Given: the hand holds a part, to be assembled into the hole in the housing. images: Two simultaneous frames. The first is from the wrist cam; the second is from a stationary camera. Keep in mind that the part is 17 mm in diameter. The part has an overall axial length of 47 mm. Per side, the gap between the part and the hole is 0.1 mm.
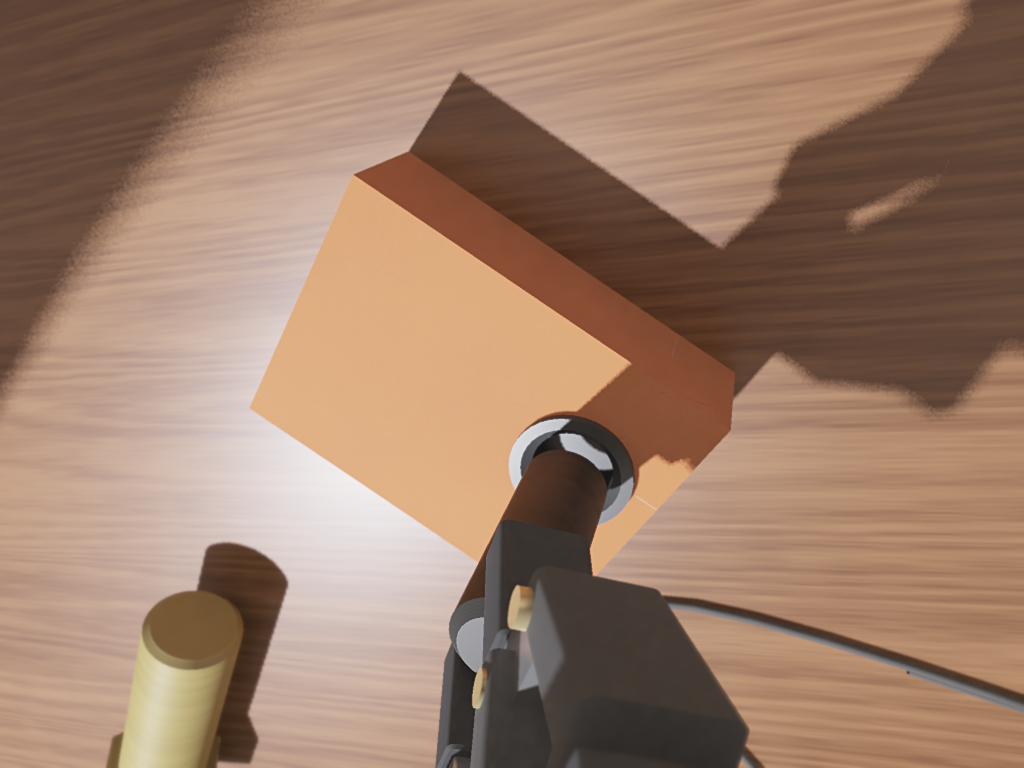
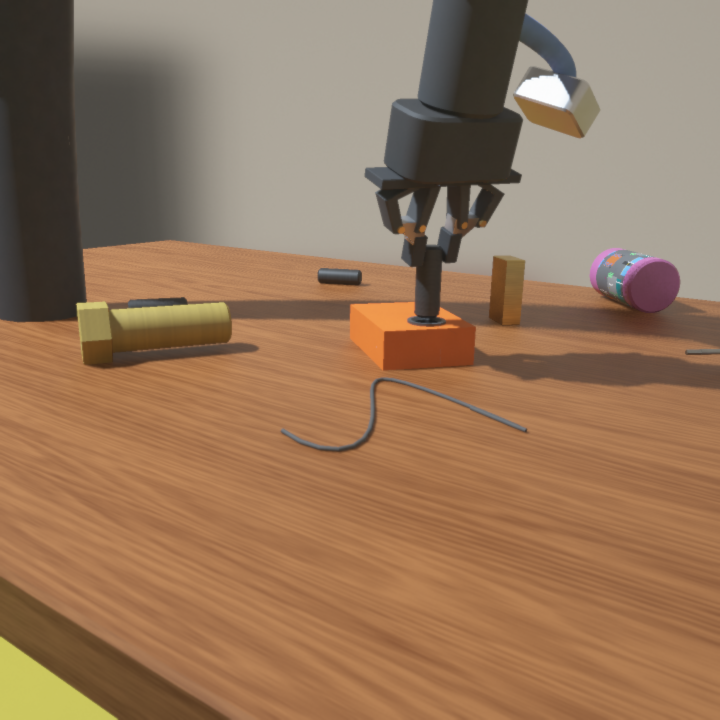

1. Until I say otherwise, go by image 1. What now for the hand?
It's lined up and straight, so guide it straight in.
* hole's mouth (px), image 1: (569, 475)
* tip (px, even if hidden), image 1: (566, 481)
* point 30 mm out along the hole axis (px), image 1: (531, 568)
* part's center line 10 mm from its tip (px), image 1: (555, 509)
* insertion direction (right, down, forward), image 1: [0.28, -0.43, 0.86]
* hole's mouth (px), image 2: (426, 319)
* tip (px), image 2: (426, 316)
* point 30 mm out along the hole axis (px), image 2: (428, 275)
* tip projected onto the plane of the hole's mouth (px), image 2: (426, 319)
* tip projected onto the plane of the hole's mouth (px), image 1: (569, 475)
